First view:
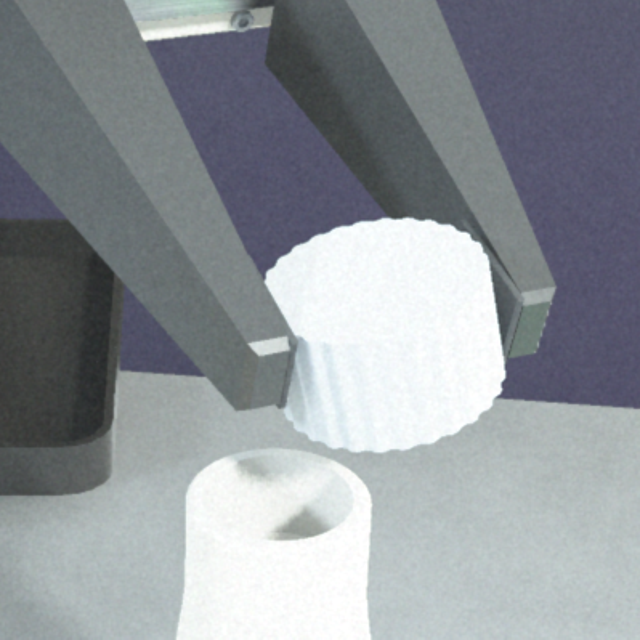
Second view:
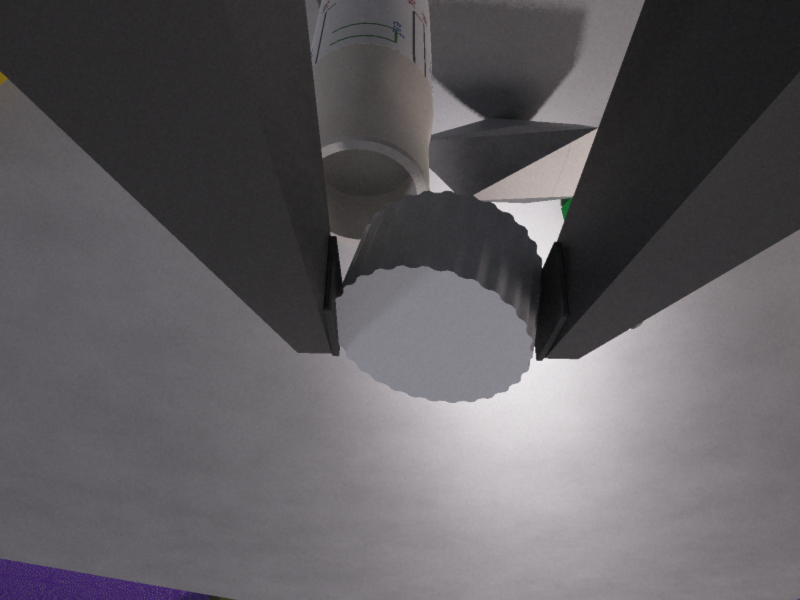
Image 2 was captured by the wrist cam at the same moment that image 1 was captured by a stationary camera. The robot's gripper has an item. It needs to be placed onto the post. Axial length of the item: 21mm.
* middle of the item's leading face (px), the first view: (392, 382)
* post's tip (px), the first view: (278, 496)
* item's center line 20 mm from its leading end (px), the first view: (373, 283)
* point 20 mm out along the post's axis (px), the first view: (282, 395)
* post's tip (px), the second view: (360, 197)
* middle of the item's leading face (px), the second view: (449, 265)
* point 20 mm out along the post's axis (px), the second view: (354, 259)
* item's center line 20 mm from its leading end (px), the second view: (430, 337)
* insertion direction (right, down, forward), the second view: [0.01, -0.74, 0.67]
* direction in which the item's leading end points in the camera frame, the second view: [0.23, -0.71, 0.67]
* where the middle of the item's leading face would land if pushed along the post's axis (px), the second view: (446, 205)
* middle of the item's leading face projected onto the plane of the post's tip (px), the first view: (386, 479)
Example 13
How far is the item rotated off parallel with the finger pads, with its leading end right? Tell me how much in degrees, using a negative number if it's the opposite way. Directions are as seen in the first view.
13
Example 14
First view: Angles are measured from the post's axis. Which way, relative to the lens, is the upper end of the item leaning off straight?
Toward the lens
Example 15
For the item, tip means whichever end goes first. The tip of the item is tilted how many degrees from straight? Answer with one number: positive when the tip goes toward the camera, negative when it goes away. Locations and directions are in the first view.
-5°
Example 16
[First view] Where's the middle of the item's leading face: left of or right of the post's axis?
right
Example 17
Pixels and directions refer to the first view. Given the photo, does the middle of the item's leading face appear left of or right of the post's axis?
right
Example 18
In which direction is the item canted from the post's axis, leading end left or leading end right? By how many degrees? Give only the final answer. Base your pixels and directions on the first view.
right, 12 deg
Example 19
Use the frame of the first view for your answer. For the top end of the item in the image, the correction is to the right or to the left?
right
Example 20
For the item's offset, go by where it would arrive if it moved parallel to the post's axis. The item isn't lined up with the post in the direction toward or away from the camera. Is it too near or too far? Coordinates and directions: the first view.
Too far
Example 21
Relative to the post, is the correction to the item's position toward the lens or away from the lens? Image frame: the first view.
Toward the lens
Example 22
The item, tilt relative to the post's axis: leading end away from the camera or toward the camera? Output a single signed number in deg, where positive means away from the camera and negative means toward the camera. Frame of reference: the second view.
1
